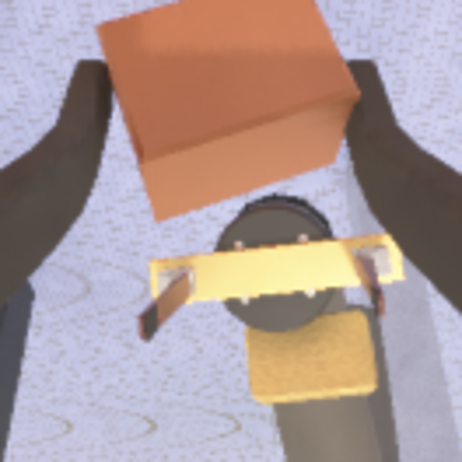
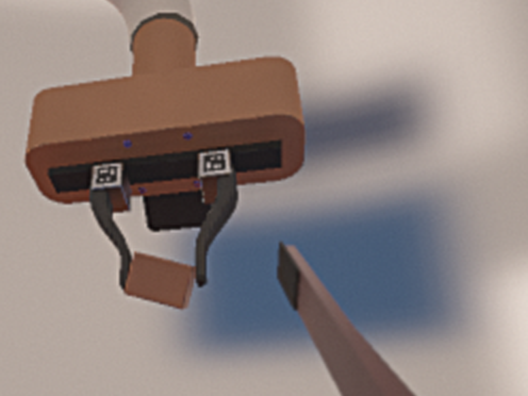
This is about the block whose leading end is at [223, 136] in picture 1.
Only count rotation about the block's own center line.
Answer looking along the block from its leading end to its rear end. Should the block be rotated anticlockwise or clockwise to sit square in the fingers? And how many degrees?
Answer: 19 deg anticlockwise

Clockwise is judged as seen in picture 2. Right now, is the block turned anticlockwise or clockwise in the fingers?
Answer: clockwise
